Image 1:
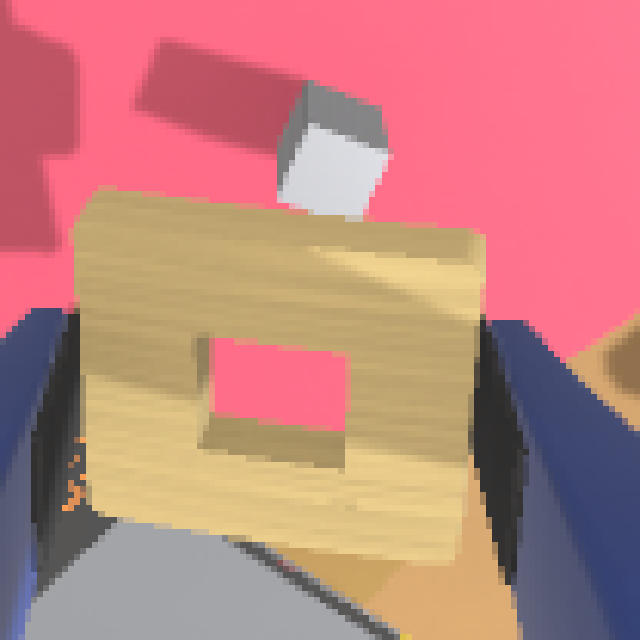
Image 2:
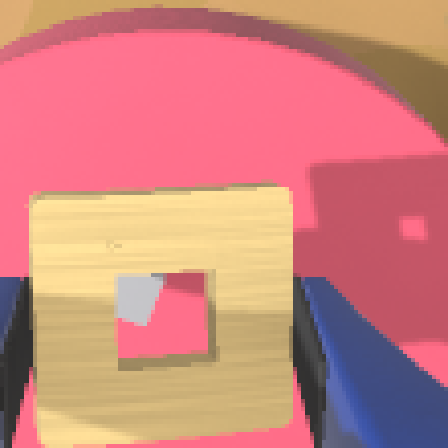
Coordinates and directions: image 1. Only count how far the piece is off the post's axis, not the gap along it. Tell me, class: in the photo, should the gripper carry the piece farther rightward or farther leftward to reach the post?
It should carry it farther rightward.
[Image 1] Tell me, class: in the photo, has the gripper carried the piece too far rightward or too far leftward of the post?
It has carried it too far leftward.
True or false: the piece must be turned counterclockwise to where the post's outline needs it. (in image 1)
False
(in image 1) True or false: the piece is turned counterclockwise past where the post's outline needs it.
True
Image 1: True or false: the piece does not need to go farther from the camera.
True
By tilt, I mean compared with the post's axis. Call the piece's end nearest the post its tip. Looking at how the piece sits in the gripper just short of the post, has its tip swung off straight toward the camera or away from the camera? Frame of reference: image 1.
Its tip has swung 10° toward the camera.
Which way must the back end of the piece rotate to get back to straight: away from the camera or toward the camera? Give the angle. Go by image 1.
Toward the camera, 10°
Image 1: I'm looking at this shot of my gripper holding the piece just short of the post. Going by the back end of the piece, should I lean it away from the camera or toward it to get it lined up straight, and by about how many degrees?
Toward the camera, 10°
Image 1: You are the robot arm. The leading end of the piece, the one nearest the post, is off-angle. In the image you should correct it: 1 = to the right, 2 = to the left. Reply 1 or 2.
2
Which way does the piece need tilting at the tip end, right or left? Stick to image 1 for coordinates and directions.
Left
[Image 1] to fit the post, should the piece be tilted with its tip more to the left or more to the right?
left
